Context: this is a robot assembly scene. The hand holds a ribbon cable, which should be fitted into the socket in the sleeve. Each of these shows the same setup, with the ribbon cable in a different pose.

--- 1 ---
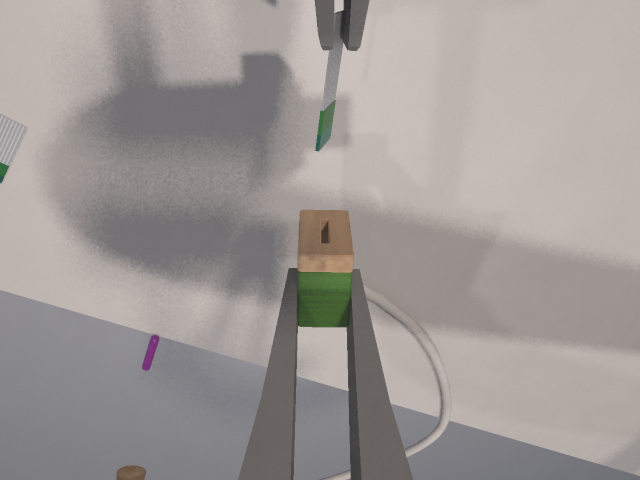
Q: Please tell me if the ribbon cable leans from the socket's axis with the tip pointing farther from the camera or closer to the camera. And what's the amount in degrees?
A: 0 deg
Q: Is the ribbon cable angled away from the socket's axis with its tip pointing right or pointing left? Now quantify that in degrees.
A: Left, 6 deg
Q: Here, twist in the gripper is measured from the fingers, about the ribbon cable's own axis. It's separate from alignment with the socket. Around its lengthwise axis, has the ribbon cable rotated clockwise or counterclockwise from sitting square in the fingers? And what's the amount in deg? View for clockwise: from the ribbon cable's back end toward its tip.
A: Clockwise, 18 deg
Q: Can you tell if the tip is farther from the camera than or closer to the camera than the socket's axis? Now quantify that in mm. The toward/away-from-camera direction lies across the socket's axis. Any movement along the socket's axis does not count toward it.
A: Farther, 5 mm
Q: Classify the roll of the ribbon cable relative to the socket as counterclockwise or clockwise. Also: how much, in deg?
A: Clockwise, 16 deg
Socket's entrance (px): [324, 230]
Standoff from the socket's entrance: 23 mm

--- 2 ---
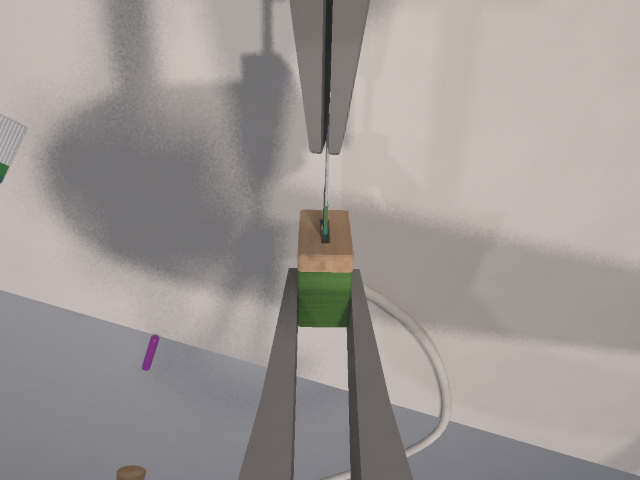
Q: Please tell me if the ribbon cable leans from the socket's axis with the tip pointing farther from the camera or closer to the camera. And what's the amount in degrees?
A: 0 deg
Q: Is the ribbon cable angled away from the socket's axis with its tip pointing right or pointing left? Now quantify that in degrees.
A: 0 deg
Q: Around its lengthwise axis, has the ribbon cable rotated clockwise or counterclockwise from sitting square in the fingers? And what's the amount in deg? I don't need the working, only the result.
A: Counterclockwise, 8 deg
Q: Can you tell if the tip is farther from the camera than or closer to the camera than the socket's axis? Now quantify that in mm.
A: 0 mm
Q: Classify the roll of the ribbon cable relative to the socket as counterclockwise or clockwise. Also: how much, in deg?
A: 0 deg
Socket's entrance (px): [324, 230]
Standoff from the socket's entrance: 0 mm
